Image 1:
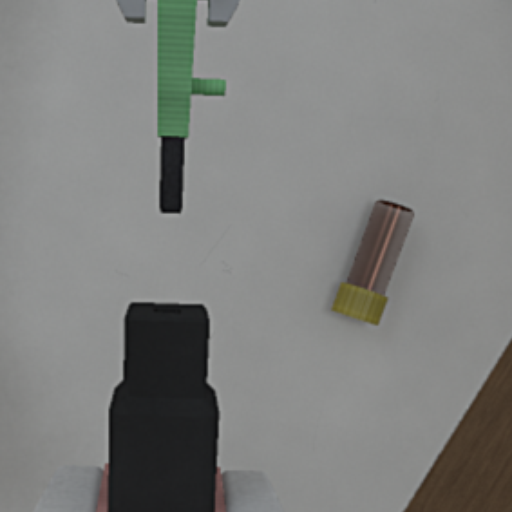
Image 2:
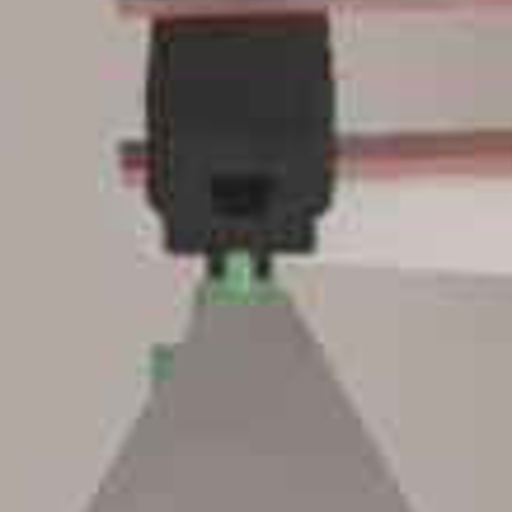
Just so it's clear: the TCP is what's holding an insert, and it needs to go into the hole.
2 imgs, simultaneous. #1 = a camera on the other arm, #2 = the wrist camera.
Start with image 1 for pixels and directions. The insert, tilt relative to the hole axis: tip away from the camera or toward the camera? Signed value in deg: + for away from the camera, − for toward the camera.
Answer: 0
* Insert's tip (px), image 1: (170, 212)
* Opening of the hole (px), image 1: (167, 309)
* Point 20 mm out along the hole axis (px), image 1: (173, 115)
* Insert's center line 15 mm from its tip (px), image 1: (175, 59)
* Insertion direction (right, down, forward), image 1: [-0.04, 0.95, 0.31]
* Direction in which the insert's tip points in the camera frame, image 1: [-0.04, 0.95, 0.31]
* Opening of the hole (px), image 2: (239, 197)
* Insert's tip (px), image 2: (239, 255)
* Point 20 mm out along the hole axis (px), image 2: (238, 315)
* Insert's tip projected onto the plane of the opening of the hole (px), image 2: (239, 197)
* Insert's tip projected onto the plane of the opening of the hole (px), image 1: (167, 309)
